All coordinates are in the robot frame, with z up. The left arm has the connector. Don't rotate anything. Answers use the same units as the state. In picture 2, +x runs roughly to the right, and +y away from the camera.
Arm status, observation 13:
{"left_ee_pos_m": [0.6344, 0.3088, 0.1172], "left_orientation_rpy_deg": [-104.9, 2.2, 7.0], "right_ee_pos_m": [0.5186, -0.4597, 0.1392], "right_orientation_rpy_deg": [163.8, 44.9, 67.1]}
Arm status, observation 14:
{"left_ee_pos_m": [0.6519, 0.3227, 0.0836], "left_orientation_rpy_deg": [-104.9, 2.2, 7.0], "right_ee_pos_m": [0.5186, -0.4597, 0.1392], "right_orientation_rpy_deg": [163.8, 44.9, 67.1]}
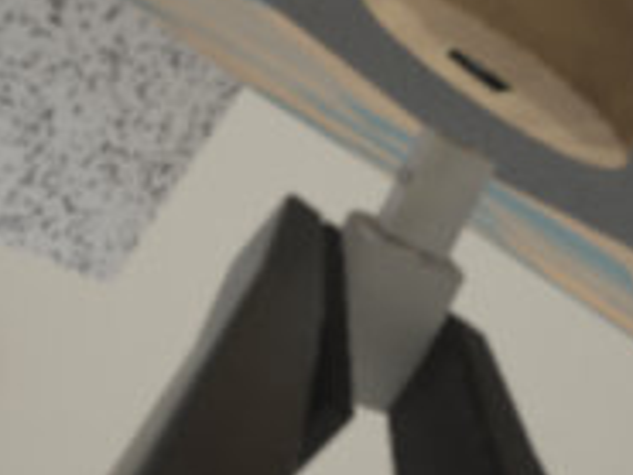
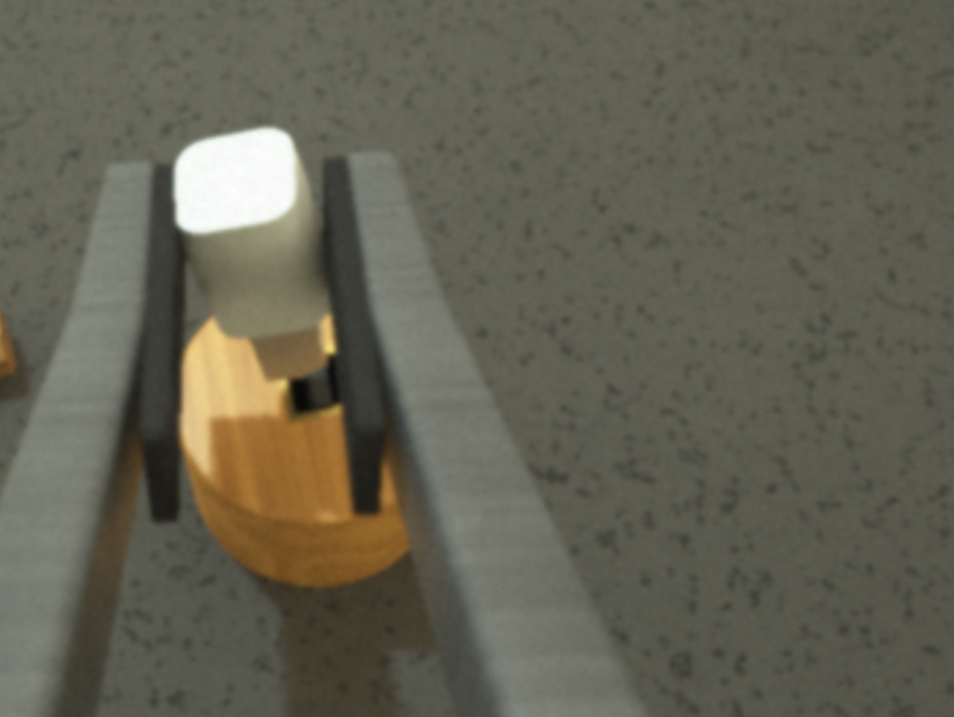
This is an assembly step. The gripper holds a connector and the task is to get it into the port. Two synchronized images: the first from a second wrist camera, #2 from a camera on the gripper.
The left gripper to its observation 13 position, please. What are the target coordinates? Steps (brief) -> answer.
Now at [0.6519, 0.3227, 0.0836]
Move by [-0.0175, -0.0139, 0.0336]
x: 0.6519 - 0.0175 = 0.6344
y: 0.3227 - 0.0139 = 0.3088
z: 0.0836 + 0.0336 = 0.1172
Answer: [0.6344, 0.3088, 0.1172]

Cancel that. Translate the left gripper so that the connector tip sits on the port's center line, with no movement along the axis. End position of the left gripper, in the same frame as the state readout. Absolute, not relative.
[0.6545, 0.3231, 0.0836]

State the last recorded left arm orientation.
[-104.9, 2.2, 7.0]
